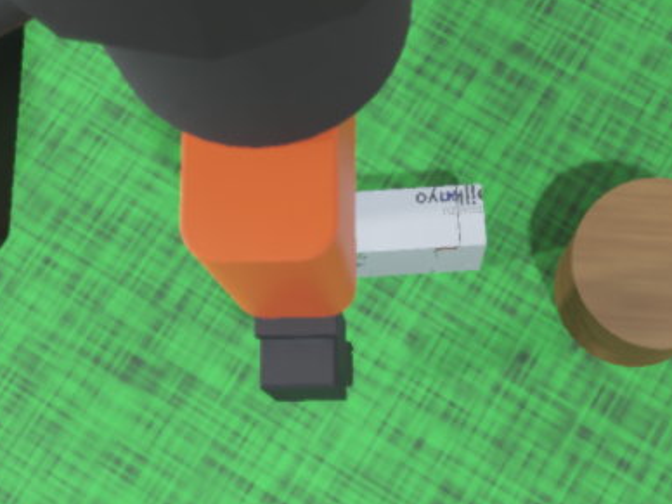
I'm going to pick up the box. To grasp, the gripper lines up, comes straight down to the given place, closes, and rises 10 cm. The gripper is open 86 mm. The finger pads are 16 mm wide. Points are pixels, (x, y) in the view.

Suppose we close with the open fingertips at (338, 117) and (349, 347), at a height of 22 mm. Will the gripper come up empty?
No.
